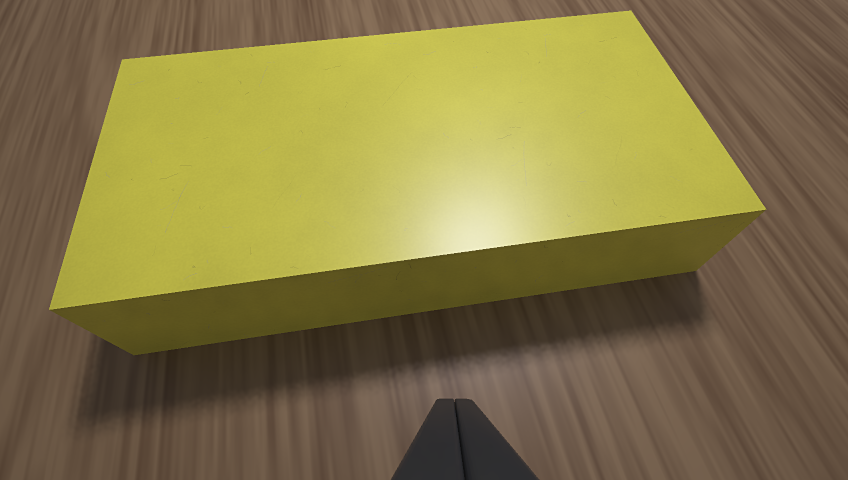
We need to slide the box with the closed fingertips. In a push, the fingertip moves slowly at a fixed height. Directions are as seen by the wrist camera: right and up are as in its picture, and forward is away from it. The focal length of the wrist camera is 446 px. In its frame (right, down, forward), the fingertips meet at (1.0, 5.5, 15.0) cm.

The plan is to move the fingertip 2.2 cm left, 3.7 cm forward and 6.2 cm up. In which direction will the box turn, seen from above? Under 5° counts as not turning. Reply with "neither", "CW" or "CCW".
CW
